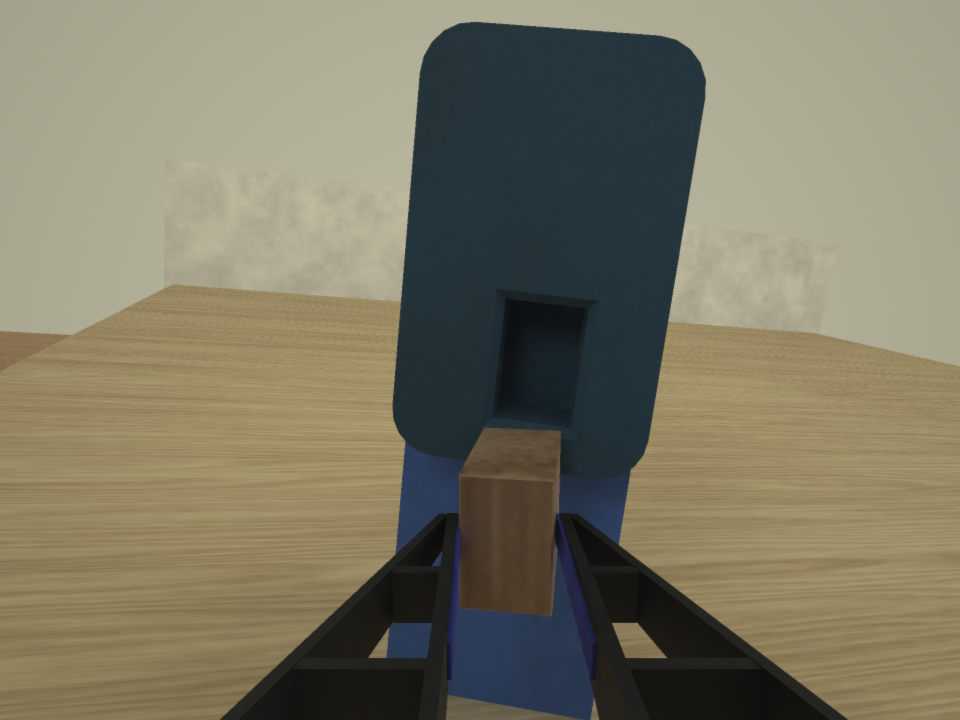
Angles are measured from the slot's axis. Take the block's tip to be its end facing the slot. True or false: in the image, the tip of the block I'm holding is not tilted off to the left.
True
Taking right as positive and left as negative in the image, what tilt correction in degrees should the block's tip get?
-2°
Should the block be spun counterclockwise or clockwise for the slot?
Clockwise
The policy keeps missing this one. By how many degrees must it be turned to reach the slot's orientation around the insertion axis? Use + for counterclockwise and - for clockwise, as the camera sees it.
-6°
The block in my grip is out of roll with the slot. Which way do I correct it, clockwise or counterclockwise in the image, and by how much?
Clockwise, by 6°.
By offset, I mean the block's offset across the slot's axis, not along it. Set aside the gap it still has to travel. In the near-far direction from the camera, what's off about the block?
It's too far from the camera.
